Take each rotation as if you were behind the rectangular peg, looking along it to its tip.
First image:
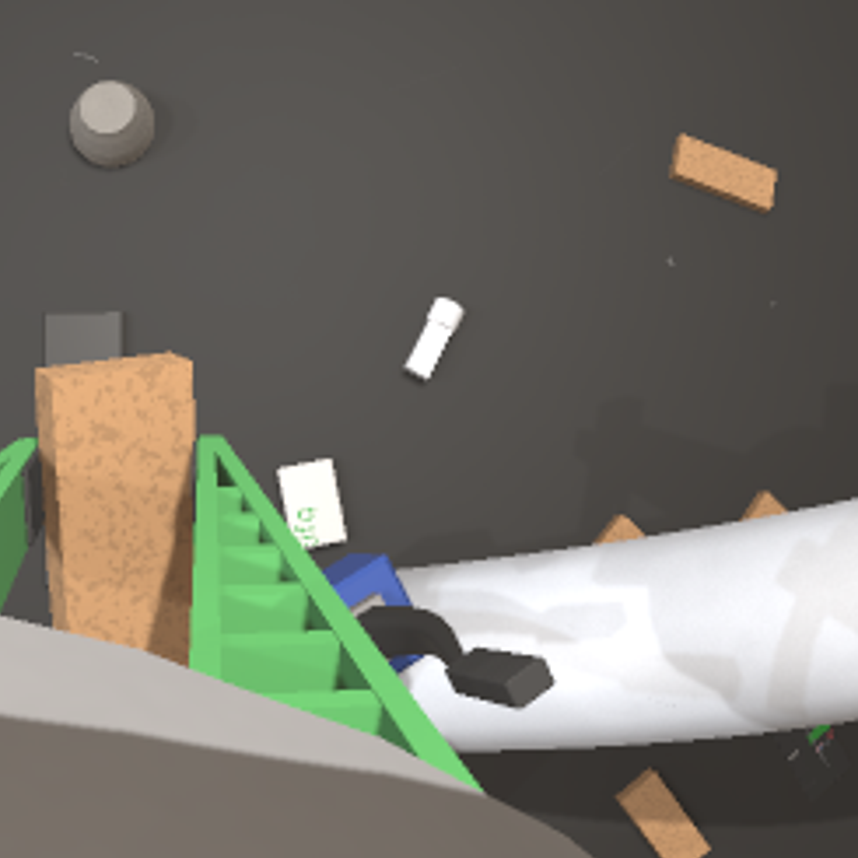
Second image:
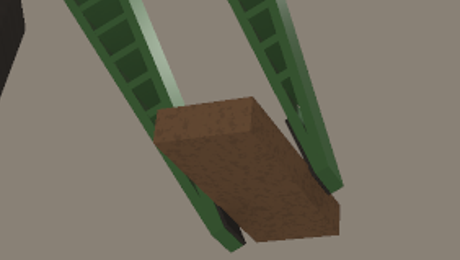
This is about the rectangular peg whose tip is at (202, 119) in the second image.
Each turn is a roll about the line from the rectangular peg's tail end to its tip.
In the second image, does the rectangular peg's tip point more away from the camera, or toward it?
Toward

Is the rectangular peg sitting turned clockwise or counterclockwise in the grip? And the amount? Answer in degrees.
Counterclockwise, 27 degrees
